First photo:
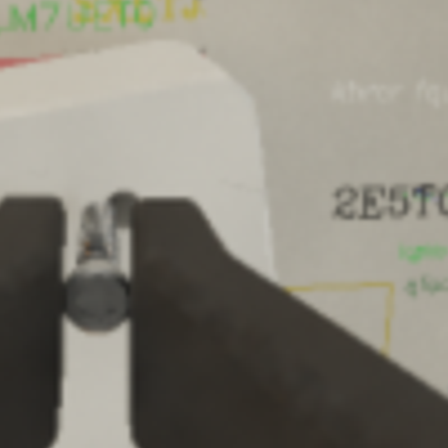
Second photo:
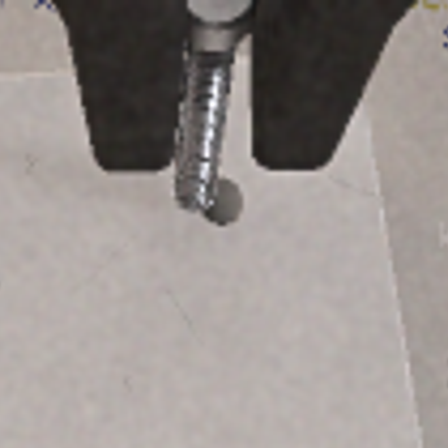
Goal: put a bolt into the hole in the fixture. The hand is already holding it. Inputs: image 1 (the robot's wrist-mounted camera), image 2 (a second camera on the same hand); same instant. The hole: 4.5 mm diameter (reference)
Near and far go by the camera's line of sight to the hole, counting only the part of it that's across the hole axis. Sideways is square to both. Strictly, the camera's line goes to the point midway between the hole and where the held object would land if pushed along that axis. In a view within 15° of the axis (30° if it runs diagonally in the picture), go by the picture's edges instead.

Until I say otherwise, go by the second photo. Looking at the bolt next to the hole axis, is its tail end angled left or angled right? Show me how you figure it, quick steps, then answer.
Tip at [193, 193]
20 mm back along its center line: [209, 59]
If it were straight, that would be at [256, 72]
The difference has a component of 47.8 px left
At about 12.96 px/mm, that's 47.8 / 12.96 = 3.7 mm
Its tail end leans asin(3.7 / 20) = 11° that way, so its tip points right
Answer: left
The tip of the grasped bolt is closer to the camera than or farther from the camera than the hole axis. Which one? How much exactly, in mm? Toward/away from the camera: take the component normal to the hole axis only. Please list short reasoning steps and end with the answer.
The second photo: tip at [193, 193], hole at [220, 200]
The first photo: tip at [98, 217], hole at [122, 210]
Let g be the gap along the axis, d the offset away from the second photo's camera, and s the offset to the right in the second photo
s ≈ -2.5 mm
In the second photo it looks -0.7 mm out along the axis: 0.49 g + 0.87 d + 0.01 s = -0.7
In the first photo it looks -0.8 mm out along the axis: 0.35 g - 0.43 d + 0.83 s = -0.8
Solving: g = 1.6 mm, d = -1.7 mm
Answer: 1.7 mm closer
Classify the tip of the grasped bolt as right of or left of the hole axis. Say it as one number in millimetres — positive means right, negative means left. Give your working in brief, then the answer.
Tip at [193, 193], hole at [220, 200]
Gap along the axis ≈ 1.6 mm
Pushed straight in, it lands at [189, 201]
Its miss has a component of 27.1 px left
Scale that way ≈ 11.04 px/mm
Offset = 27.1 / 11.04 = 2.5 mm
Answer: -2.5
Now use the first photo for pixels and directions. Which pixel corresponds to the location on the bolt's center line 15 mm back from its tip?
[97, 258]
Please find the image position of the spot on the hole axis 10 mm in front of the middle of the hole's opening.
[142, 239]
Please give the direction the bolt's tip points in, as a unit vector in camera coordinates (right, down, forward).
[0.05, -0.38, 0.93]
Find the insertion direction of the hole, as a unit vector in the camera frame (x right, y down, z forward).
[-0.13, -0.41, 0.90]
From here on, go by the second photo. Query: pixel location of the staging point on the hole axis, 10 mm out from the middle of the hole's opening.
[250, 146]
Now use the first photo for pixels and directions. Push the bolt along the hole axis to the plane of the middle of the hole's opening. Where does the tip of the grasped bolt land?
[95, 213]
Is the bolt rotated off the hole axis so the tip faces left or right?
right
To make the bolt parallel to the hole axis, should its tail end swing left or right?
right
